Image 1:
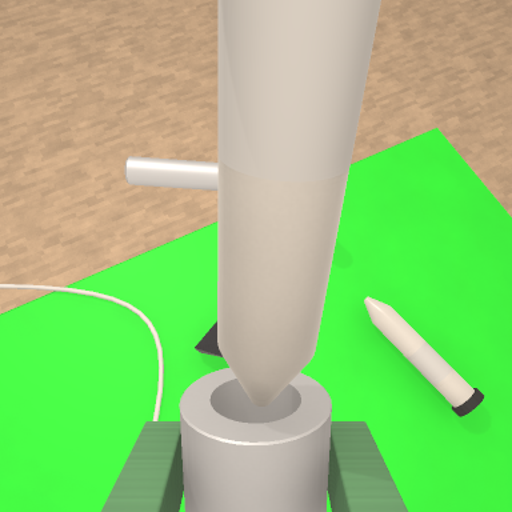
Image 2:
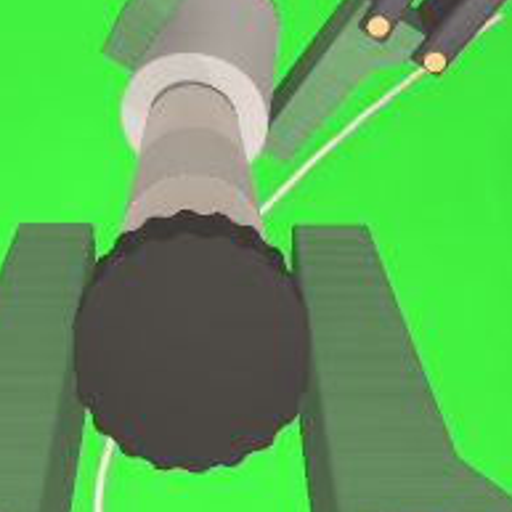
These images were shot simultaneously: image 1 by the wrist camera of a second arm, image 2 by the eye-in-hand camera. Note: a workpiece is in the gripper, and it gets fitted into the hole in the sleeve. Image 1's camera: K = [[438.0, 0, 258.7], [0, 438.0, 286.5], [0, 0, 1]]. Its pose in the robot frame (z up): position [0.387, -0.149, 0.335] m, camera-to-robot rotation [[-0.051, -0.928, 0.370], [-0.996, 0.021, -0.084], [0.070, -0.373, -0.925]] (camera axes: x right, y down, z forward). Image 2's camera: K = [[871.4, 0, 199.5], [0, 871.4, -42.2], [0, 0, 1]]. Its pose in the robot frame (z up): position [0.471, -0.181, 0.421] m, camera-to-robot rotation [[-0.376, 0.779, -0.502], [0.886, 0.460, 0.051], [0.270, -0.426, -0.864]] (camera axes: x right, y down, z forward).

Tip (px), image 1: [261, 397]
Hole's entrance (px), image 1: [255, 397]
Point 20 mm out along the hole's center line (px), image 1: [255, 313]
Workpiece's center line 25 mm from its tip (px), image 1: [269, 310]
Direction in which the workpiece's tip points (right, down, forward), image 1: [-0.06, 0.81, 0.59]
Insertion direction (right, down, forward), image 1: [0.00, 0.96, 0.27]
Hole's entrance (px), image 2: [193, 120]
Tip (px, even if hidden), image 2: [192, 113]
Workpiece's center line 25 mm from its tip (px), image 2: [192, 141]
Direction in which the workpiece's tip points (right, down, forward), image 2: [-0.01, -0.04, 1.00]
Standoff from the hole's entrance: 1.0 mm
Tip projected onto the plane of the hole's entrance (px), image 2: [192, 111]
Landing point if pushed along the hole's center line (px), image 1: [261, 402]
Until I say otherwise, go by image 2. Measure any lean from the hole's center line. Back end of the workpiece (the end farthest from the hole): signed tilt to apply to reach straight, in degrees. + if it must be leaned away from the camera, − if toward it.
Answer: 20.5°
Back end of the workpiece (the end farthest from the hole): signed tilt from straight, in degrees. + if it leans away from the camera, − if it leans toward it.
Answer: -20.5°
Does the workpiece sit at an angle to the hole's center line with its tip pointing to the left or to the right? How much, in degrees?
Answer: 3.3° left
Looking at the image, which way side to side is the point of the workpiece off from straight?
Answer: Left
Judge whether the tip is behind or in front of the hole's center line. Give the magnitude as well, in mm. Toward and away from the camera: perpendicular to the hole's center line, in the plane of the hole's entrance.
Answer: 2.2 mm in front
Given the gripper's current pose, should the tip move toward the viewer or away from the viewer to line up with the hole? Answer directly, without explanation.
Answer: Away
